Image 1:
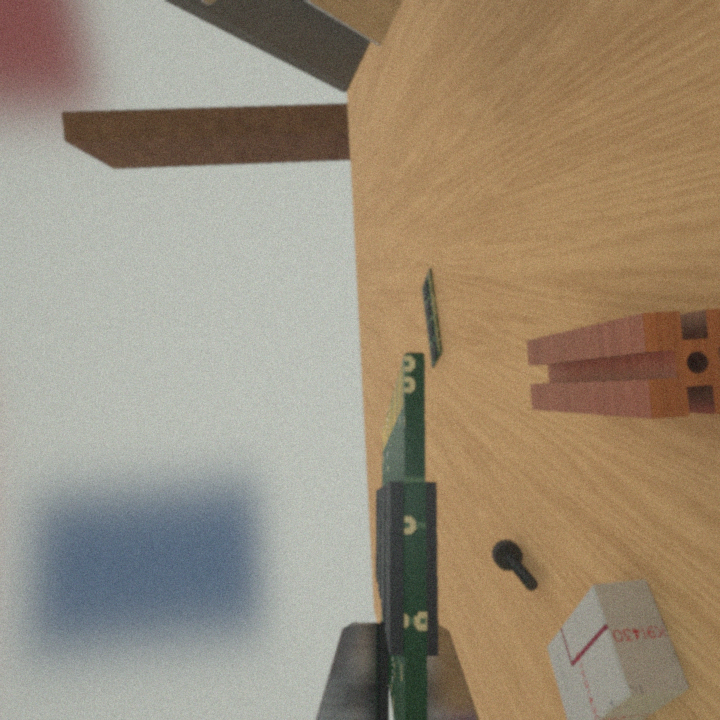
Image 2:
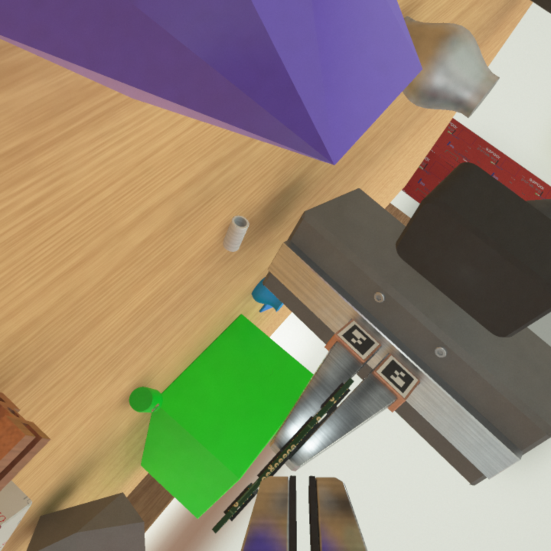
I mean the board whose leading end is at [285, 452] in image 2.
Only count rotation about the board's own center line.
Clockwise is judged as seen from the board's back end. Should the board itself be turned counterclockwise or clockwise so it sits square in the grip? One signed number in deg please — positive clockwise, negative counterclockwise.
-1
